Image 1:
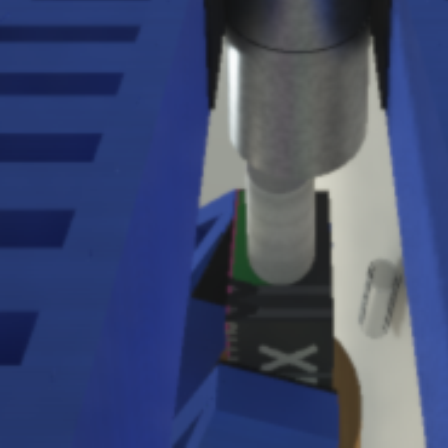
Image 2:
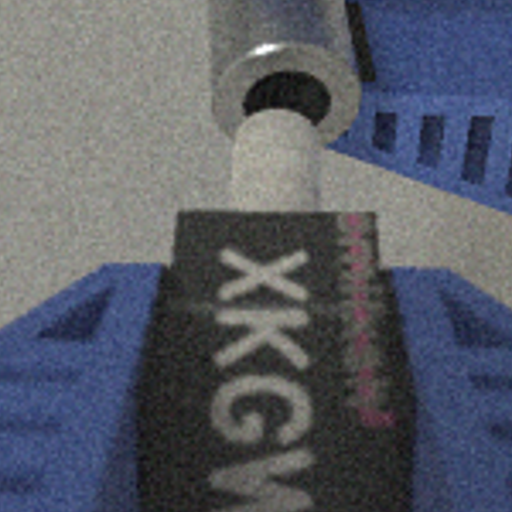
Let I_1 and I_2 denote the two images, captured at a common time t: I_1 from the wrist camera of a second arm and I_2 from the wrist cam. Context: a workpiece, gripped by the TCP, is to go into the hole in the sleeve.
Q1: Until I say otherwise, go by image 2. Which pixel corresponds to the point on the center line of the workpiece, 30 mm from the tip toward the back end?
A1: [275, 386]
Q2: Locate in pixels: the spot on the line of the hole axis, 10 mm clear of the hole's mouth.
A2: [294, 166]
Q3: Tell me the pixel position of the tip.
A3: [276, 139]
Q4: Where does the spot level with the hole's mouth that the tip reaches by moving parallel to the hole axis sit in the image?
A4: [271, 89]
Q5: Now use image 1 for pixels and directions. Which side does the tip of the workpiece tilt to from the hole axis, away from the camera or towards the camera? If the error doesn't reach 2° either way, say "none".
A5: towards
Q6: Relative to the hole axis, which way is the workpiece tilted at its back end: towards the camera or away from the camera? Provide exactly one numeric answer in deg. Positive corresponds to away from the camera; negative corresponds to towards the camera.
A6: 4
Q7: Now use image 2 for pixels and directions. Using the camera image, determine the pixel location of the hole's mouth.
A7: [287, 104]
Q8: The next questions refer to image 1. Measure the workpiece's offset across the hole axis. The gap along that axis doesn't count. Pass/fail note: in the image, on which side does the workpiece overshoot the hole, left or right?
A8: Left
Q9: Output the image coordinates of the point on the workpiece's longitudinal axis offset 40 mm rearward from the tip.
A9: [283, 360]
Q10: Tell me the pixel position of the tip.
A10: [280, 162]
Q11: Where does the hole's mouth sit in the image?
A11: [297, 122]
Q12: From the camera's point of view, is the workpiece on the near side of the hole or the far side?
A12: The far side.
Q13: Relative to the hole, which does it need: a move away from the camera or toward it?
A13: toward
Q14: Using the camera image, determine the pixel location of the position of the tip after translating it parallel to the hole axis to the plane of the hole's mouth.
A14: [279, 111]
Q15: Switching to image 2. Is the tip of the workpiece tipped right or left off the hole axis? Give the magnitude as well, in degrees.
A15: right, 4°
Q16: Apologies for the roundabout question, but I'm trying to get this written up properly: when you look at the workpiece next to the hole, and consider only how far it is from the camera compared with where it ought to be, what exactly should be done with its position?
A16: Move it farther from the camera
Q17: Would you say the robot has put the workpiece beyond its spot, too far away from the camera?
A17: No
